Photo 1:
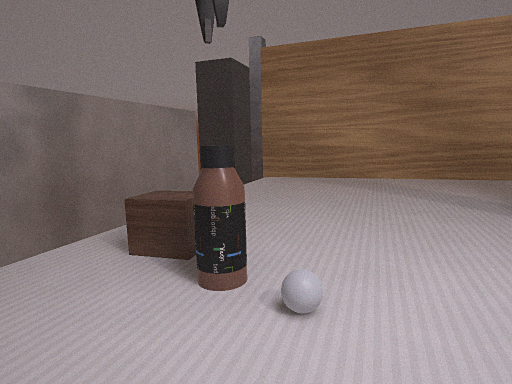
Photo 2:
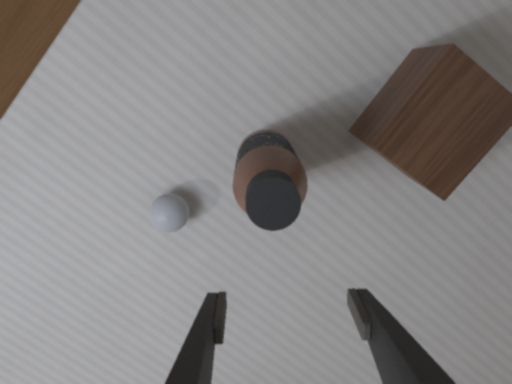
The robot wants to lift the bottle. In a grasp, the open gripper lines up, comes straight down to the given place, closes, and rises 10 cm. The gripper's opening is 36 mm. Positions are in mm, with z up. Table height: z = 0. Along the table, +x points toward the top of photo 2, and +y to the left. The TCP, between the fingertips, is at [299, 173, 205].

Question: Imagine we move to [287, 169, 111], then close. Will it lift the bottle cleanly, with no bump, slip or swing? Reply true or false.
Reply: false

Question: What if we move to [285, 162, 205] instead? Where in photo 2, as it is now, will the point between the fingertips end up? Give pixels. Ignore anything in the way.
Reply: [323, 335]

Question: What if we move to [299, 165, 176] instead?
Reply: [303, 256]

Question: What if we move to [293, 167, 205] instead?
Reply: [307, 314]

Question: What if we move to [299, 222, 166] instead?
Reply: [152, 246]
